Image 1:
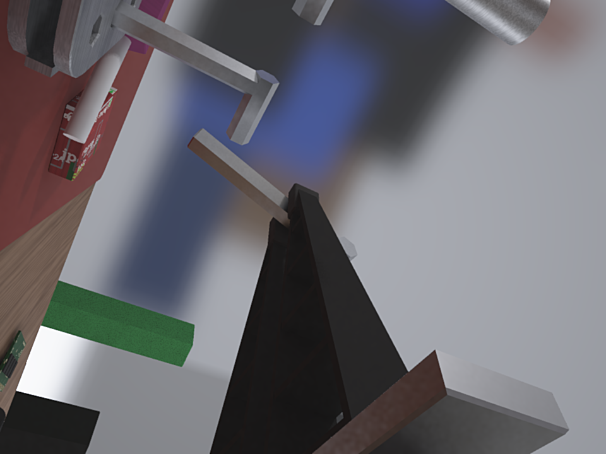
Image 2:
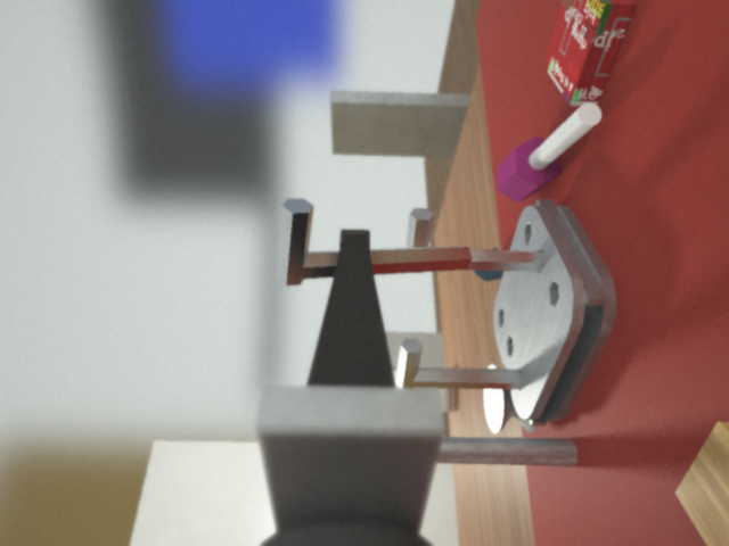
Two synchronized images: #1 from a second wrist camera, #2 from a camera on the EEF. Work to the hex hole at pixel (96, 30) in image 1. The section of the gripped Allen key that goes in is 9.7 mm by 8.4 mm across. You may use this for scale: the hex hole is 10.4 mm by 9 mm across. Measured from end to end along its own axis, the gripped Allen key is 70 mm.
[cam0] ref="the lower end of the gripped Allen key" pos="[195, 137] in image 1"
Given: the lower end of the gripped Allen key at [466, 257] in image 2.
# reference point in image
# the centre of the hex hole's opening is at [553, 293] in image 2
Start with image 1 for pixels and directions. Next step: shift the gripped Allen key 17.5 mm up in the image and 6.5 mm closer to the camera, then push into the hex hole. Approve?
Not yet. Tilt the gripped Allen key's back end 15° up in the image and 12° farther from the camera, pivoting on its tip. Then make that move, and guide it straight in.
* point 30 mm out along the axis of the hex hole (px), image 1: [191, 77]
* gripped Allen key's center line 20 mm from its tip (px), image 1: [240, 174]
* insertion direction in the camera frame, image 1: [-0.88, -0.37, -0.30]
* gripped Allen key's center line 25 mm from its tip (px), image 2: [404, 260]
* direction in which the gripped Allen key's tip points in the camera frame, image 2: [0.94, -0.05, 0.33]
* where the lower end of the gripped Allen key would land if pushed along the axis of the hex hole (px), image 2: [568, 260]
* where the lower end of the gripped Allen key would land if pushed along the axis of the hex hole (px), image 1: [80, 85]
